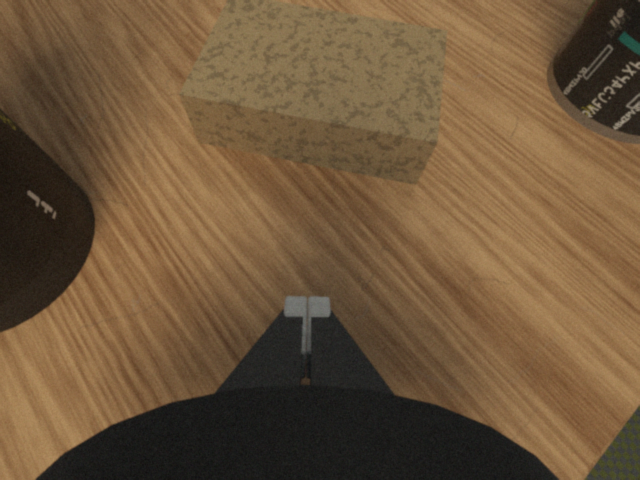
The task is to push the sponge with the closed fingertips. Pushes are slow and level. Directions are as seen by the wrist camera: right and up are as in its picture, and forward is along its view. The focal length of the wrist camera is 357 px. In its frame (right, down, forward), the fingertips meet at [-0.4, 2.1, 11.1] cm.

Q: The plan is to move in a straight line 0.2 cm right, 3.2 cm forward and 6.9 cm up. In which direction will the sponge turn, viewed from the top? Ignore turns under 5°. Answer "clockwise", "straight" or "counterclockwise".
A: straight

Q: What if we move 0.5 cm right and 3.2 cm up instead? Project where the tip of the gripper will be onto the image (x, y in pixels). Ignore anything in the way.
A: [324, 203]
